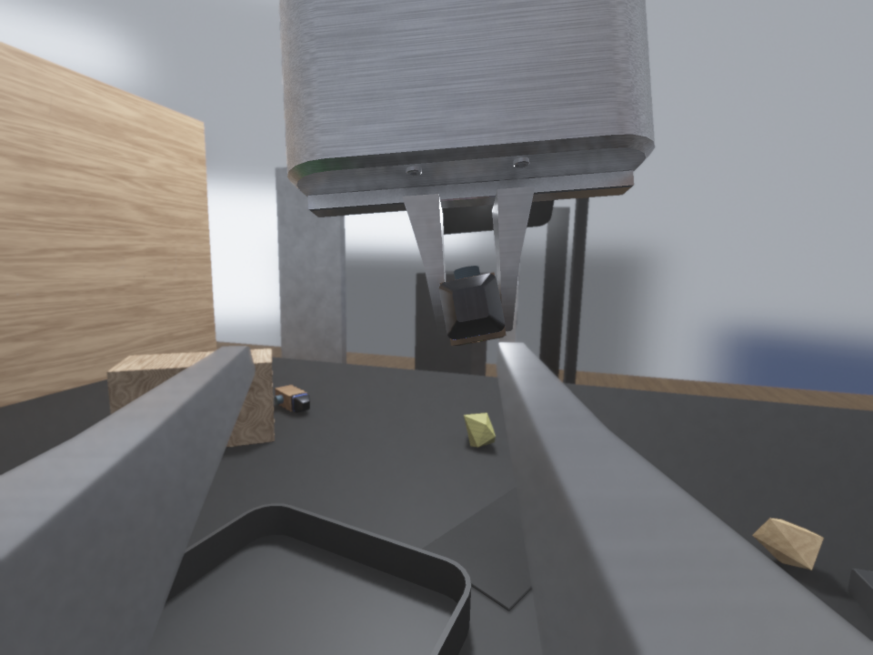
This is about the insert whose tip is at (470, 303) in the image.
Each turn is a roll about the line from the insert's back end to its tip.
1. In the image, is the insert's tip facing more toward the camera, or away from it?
Toward

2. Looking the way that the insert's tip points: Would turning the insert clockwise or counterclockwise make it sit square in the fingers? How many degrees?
7.3° counterclockwise

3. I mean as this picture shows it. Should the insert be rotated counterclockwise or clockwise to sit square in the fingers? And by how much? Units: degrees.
7.3° clockwise

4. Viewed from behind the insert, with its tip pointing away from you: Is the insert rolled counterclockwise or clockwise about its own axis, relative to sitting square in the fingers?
Clockwise

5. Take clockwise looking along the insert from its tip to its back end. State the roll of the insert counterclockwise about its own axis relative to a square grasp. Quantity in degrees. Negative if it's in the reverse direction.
7.3
